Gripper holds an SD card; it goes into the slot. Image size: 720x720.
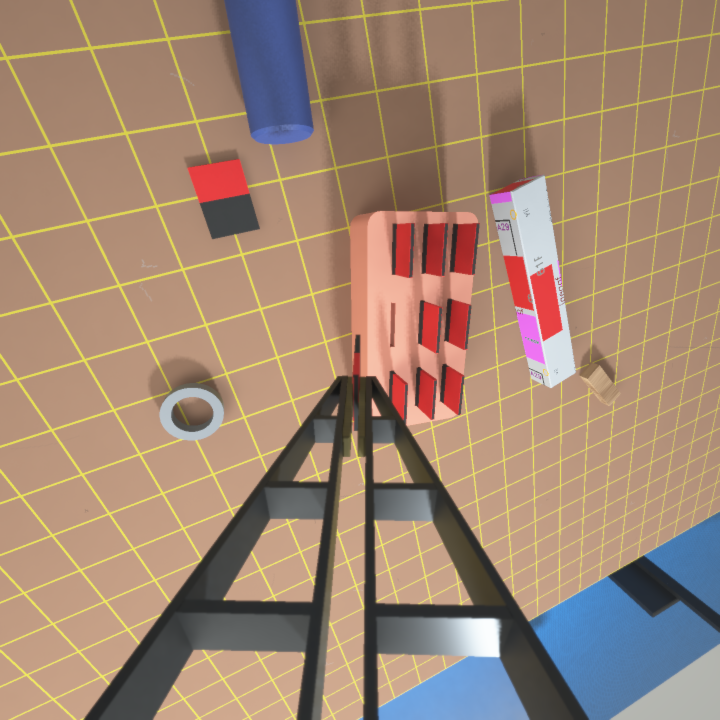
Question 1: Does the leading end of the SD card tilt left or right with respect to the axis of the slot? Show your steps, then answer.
Leading end at (358, 359)
30 mm back along its center line: (356, 400)
If it were straight, that would be at (384, 387)
The difference has a component of 26.8 px left
At about 2.73 px/mm, that's 26.8 / 2.73 = 9.8 mm
Its rear end leans asin(9.8 / 30) = 19° that way, so its leading end points right
Answer: Right
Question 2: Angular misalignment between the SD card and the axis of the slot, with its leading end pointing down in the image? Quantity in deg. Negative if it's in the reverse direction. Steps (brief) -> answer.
Leading end at (358, 359)
30 mm back along its center line: (356, 400)
If it were straight, that would be at (384, 387)
The difference has a component of 12.0 px down in the image
At about 2.62 px/mm, that's 12.0 / 2.62 = 4.6 mm
Its rear end leans asin(4.6 / 30) = 9° that way, so its leading end points up in the image
Answer: -9
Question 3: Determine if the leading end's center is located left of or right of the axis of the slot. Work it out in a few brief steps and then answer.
Leading end at (358, 359), slot at (392, 325)
Gap along the axis ≈ 36.7 mm
Pushed straight in, it lands at (336, 337)
Its miss has a component of 56.7 px left
Scale that way ≈ 1.79 px/mm
Offset = 56.7 / 1.79 = 31.7 mm
Answer: Left
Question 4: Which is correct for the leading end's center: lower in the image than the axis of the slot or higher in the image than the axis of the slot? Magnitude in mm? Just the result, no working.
4.2 mm lower
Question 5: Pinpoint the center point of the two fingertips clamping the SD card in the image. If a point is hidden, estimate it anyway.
(356, 384)
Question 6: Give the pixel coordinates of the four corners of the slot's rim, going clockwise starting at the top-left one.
(391, 302), (395, 302), (394, 346), (390, 346)
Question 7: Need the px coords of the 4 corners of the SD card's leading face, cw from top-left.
(355, 334), (360, 334), (360, 384), (355, 383)
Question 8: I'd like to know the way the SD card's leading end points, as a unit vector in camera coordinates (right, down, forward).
[0.02, -0.47, 0.88]
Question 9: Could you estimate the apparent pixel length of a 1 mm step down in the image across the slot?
1.8
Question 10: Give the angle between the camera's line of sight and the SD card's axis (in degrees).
28
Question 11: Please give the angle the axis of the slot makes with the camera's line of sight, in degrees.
27
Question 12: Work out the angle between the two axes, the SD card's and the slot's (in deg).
21
